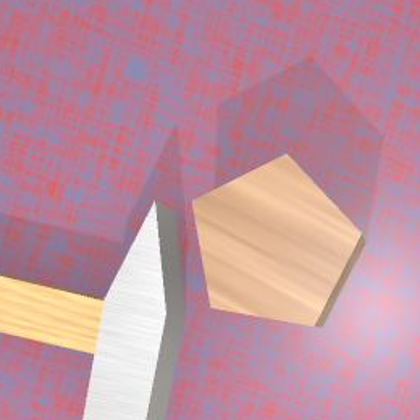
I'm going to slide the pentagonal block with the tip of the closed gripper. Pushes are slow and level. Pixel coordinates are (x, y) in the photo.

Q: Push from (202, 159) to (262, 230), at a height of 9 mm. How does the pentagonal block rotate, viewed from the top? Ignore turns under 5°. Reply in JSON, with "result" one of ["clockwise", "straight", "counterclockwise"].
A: {"result": "straight"}
